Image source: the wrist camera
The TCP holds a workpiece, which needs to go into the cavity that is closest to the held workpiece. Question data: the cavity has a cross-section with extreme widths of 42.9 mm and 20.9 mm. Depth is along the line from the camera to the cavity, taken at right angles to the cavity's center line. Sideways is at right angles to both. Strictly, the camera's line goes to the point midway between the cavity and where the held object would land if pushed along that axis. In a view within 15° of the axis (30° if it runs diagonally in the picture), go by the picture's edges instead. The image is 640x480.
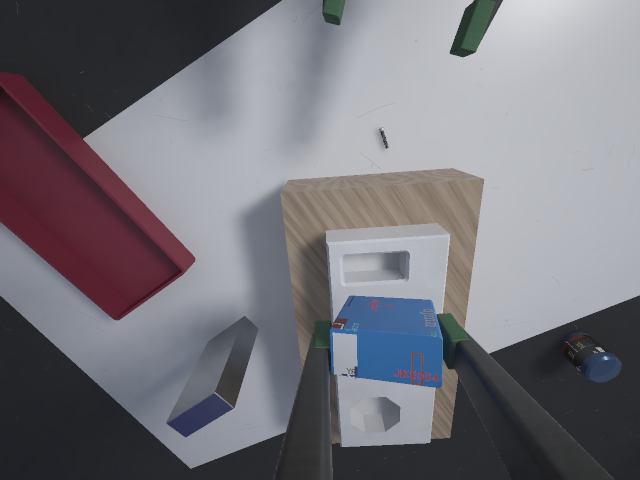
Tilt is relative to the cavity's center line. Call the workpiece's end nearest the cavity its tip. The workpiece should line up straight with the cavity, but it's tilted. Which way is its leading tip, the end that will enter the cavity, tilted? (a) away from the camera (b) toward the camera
a
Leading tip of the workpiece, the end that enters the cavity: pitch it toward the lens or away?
Toward the lens
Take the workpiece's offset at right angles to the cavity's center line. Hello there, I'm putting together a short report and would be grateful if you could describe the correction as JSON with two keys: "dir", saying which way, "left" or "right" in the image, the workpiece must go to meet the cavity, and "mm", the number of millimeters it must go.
{"dir": "right", "mm": 1}
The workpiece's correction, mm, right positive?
1 mm
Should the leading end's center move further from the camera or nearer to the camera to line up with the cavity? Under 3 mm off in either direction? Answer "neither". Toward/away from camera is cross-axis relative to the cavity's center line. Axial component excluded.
neither
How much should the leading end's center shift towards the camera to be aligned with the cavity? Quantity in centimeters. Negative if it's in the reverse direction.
0.0
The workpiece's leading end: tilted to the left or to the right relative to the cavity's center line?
Right
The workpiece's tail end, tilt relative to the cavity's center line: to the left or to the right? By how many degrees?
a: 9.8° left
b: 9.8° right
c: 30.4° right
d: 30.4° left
a
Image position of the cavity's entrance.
(374, 269)
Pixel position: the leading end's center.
(389, 316)
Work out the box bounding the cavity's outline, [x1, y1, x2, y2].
[342, 253, 406, 284]
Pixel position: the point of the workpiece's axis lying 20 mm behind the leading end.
(386, 332)
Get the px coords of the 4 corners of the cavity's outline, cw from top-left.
(342, 257), (406, 253), (405, 280), (343, 284)
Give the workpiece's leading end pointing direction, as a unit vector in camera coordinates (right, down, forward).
[0.27, -0.13, 0.95]
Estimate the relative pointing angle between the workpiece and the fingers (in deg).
20.9°
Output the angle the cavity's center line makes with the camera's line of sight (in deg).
29.0°
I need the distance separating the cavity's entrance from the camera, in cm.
20.4 cm
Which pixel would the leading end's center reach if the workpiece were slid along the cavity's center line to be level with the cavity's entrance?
(372, 269)
